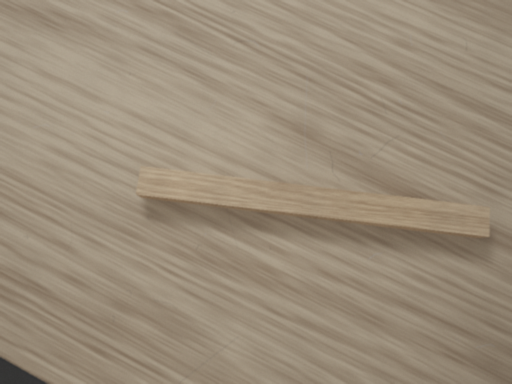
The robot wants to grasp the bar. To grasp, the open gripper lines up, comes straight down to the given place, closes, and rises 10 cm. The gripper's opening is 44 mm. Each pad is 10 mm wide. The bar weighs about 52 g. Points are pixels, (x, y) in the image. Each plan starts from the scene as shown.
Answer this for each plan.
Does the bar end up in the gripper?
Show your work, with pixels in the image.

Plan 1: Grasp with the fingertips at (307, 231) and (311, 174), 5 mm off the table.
Way in: clear.
The fingers overlap it by 10 mm from their tips.
Width at the pads: 21 mm
Once gripped, the pads press on it head-on.
Weight: about 52 g
Center of mass: (310, 202), 0 mm horizontally from the middle of where it's gripped
The pads can hold that.
Answer: Yes

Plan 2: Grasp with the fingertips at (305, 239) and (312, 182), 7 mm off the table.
Way in: clear.
The fingers overlap it by 8 mm from their tips.
Width at the pads: 21 mm
Once gripped, the pads press on it head-on.
Weight: about 52 g
Center of mass: (310, 202), 0 mm horizontally from the middle of where it's gripped
The pads can hold that.
Answer: Yes

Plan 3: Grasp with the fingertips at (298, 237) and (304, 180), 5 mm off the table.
Way in: clear.
The fingers overlap it by 10 mm from their tips.
Width at the pads: 21 mm
Once gripped, the pads press on it head-on.
Weight: about 52 g
Center of mass: (310, 202), 6 mm horizontally from the middle of where it's gripped
The pads can hold that.
Answer: Yes
